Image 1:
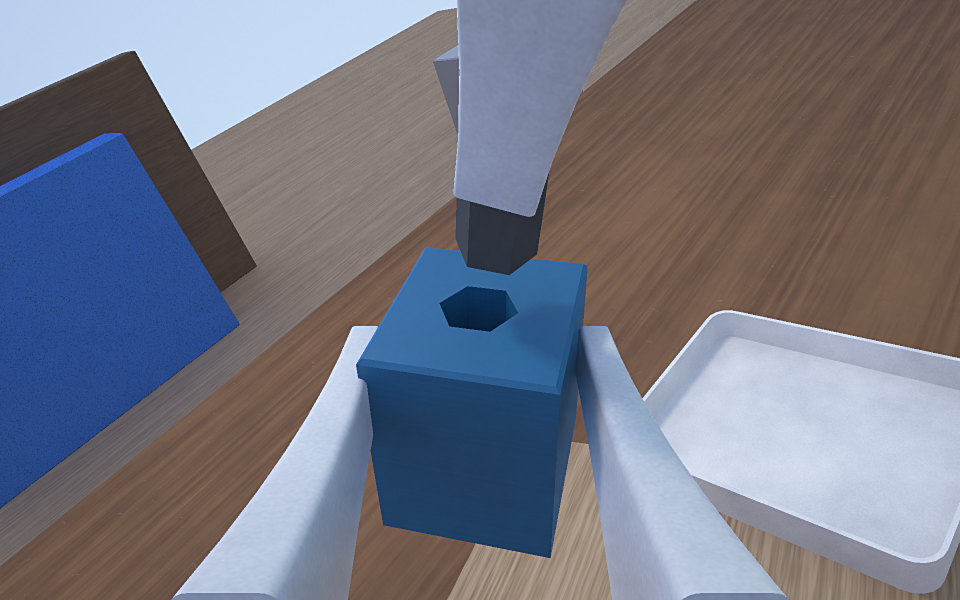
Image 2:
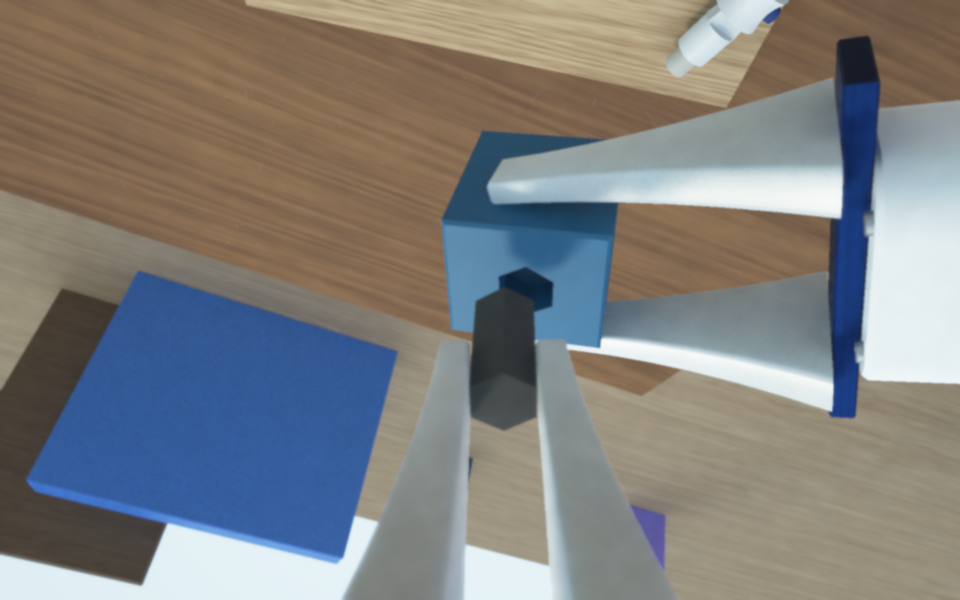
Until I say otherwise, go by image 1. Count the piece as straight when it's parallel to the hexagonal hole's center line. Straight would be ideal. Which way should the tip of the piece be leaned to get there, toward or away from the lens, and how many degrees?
Toward the lens, 12°

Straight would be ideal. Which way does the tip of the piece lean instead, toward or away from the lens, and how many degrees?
Away from the lens, 12°

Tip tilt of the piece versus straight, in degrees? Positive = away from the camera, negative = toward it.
+12°

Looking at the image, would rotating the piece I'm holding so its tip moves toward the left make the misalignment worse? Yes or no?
Yes

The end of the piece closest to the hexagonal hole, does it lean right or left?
It leans left.

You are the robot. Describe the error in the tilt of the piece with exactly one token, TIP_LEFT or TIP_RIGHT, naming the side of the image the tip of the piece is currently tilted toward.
TIP_LEFT

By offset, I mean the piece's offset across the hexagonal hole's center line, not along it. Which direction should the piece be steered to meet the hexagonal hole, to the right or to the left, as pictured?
It should be steered to the left.

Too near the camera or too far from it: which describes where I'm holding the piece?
Too far from it.
